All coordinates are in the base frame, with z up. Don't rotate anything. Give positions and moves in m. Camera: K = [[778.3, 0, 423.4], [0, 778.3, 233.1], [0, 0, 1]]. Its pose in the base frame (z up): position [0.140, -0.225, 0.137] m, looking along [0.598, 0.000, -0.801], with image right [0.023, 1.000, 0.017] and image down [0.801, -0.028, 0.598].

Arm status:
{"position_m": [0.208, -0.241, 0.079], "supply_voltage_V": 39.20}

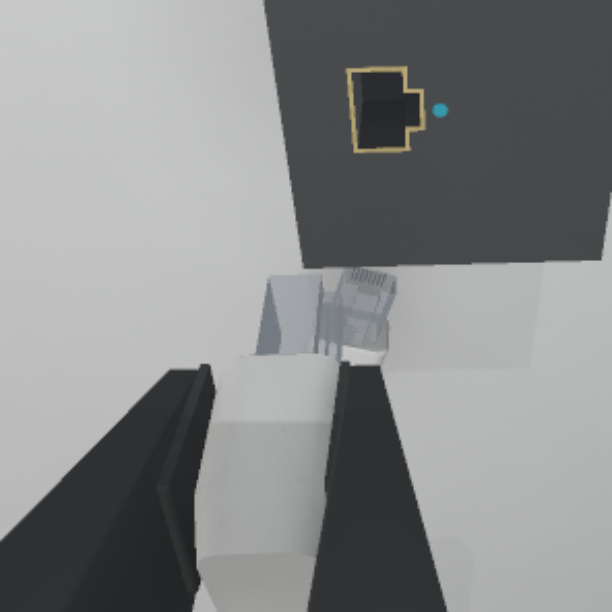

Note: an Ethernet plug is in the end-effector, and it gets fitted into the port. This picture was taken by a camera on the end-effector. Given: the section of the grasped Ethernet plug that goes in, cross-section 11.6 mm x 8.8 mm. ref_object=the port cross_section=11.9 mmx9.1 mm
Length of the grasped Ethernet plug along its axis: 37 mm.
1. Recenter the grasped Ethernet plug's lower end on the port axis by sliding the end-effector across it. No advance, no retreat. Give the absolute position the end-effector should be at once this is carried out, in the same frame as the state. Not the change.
[0.191, -0.230, 0.079]
